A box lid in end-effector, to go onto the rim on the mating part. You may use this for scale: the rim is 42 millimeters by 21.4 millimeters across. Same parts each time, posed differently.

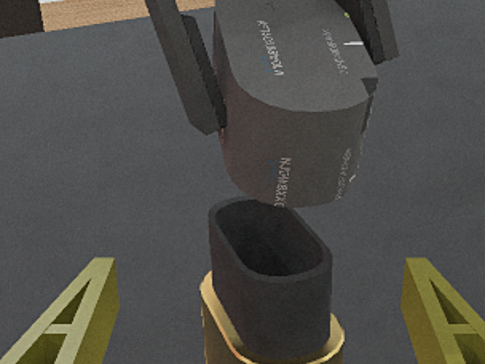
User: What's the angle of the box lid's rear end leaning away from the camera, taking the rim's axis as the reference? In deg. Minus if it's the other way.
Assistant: -16
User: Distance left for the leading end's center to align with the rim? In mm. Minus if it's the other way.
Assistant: 3.3
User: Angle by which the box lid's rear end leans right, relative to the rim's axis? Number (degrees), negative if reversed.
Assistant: 6
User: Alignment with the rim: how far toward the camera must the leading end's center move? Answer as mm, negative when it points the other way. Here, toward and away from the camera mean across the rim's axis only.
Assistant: -1.4
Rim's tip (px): (266, 234)
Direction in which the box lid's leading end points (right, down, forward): [-0.08, 0.69, 0.72]

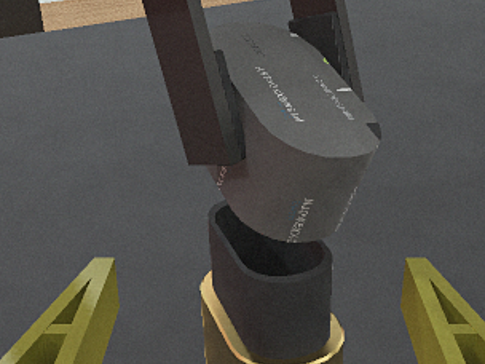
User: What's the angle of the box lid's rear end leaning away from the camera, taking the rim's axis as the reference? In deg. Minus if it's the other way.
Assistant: -14
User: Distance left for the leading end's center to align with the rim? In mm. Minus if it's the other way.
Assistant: -0.7
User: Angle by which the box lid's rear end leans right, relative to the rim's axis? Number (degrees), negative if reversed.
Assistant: 17
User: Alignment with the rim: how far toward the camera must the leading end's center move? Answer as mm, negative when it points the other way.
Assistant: 2.5
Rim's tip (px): (266, 234)
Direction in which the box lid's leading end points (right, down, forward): [-0.26, 0.70, 0.66]

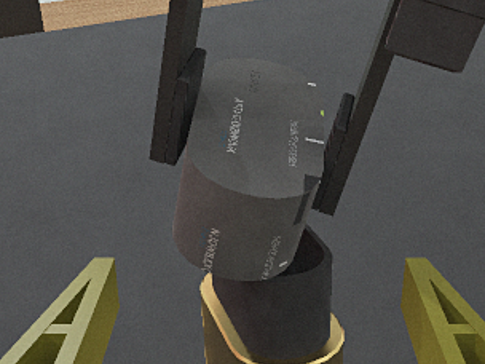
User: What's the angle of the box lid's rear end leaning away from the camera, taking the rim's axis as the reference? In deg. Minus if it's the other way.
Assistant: -15
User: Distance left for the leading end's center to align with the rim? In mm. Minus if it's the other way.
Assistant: -6.1
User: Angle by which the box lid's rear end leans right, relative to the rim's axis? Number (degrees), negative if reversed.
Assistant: 13
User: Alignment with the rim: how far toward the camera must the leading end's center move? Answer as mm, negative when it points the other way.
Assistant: -2.3
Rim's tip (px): (266, 234)
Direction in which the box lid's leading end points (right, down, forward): [-0.20, 0.70, 0.68]
